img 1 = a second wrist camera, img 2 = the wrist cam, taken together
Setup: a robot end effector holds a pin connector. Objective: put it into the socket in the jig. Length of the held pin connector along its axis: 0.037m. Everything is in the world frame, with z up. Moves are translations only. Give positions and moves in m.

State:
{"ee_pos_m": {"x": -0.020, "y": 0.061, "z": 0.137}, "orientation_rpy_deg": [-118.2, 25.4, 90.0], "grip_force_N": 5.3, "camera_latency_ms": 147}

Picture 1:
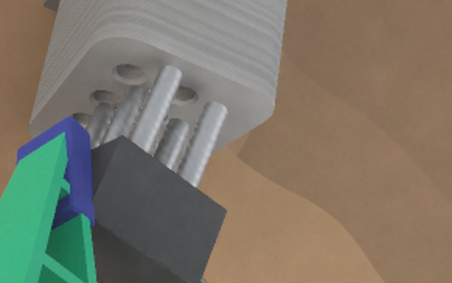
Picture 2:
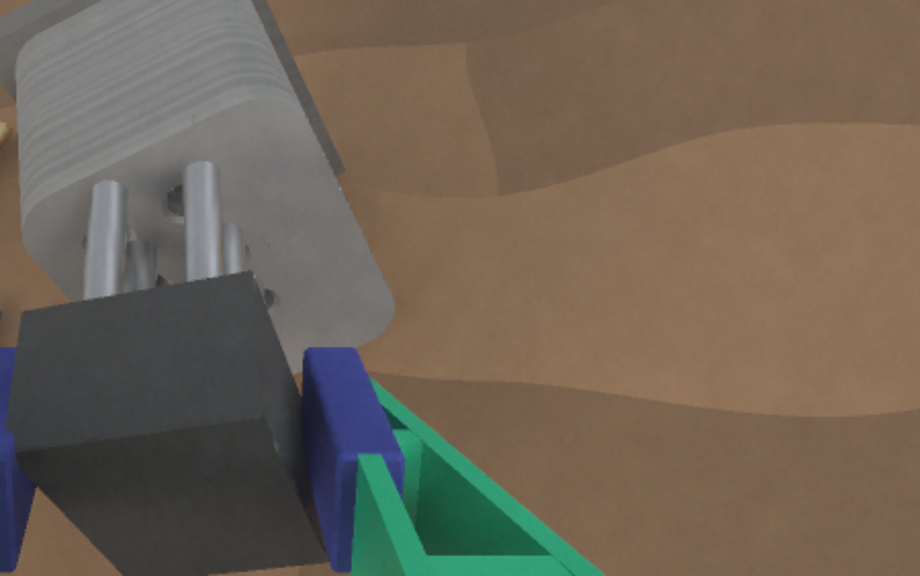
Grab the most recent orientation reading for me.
[-118.2, 25.4, 90.0]

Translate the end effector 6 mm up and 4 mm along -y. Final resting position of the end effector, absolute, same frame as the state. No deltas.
{"x": -0.020, "y": 0.057, "z": 0.143}
